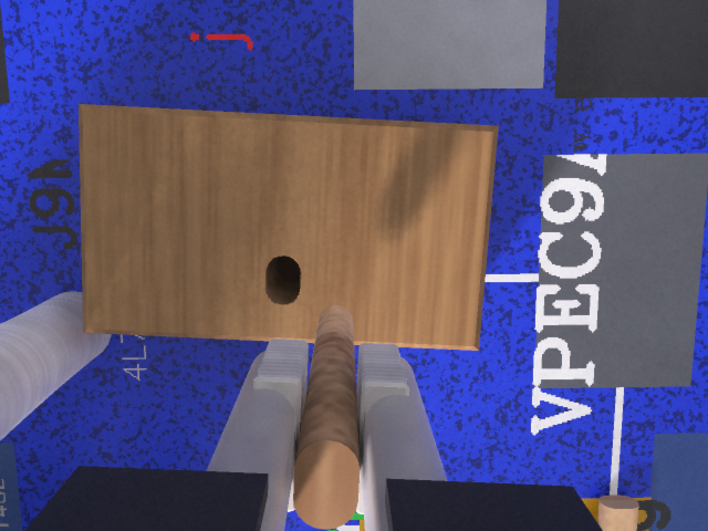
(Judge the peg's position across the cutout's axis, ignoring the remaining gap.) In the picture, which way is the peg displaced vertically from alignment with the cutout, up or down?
Down

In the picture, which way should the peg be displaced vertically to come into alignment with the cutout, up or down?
Up

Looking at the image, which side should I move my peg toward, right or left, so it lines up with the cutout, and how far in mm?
Left, 13.4 mm
